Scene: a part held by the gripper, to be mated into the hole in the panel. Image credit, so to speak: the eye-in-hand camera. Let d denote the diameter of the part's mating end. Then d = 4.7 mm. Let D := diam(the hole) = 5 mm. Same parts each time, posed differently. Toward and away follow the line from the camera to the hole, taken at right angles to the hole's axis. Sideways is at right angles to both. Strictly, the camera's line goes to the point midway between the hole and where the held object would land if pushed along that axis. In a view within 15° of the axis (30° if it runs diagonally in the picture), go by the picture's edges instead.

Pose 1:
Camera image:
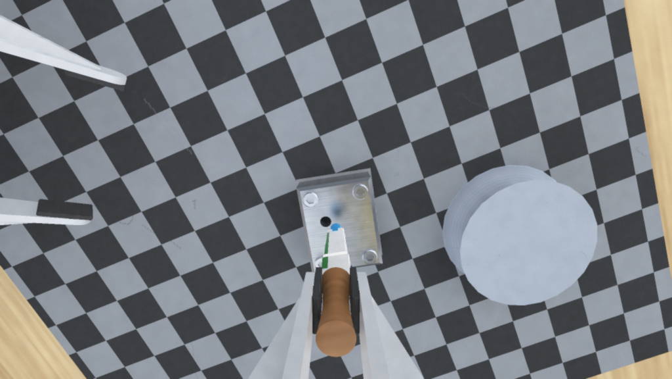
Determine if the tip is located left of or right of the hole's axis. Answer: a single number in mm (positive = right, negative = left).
4.5
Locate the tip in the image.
(335, 228)
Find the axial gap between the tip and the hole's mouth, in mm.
11.3 mm

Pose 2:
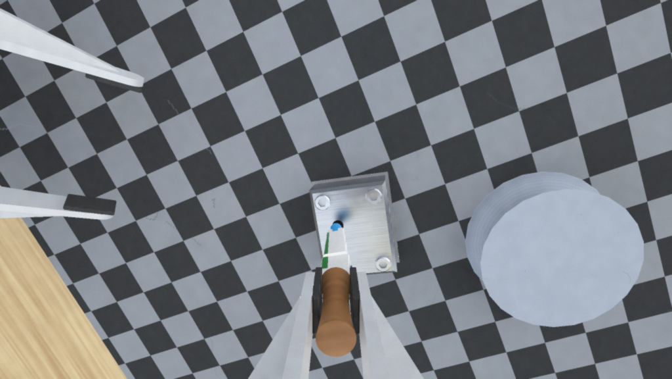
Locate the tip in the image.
(335, 228)
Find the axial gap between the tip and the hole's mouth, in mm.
6.9 mm

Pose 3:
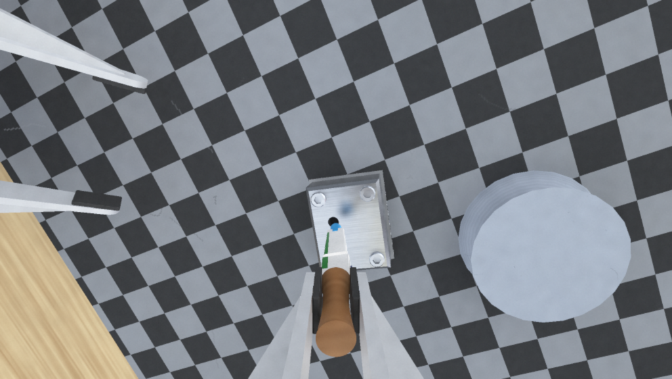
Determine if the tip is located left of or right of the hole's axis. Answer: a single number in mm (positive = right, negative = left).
2.2
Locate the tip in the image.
(335, 228)
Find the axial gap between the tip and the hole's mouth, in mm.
12.1 mm

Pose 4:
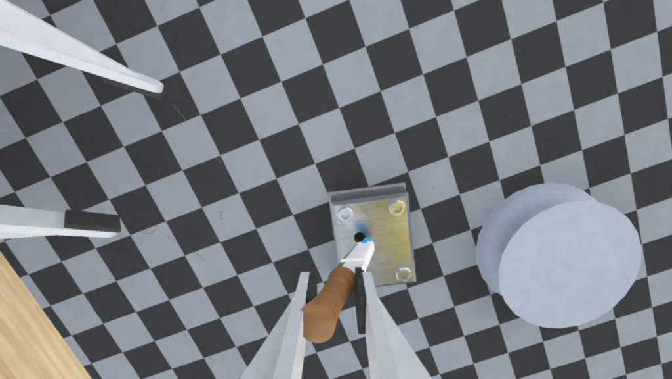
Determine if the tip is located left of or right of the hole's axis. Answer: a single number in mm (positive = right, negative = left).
3.0
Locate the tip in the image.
(368, 242)
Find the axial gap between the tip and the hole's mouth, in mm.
5.7 mm

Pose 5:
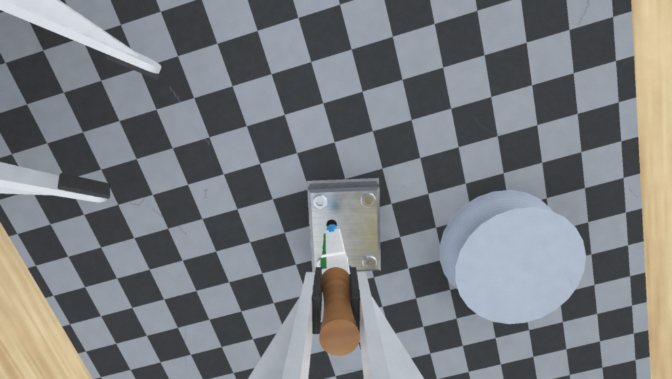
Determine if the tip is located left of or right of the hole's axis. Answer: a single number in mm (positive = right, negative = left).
0.2
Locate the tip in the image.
(332, 229)
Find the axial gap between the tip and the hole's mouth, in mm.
17.5 mm

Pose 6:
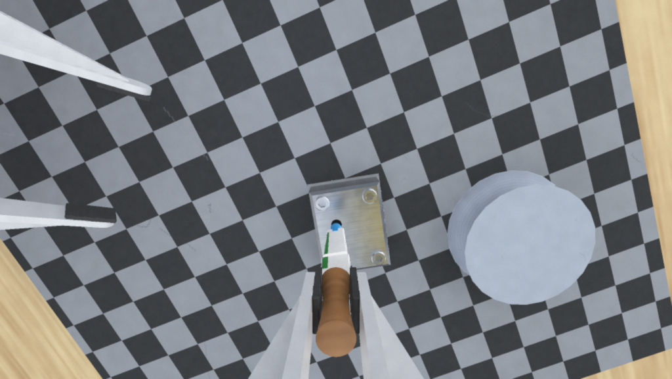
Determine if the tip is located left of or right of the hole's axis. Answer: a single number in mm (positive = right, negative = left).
-0.2
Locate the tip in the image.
(335, 228)
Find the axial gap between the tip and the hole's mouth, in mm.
18.4 mm
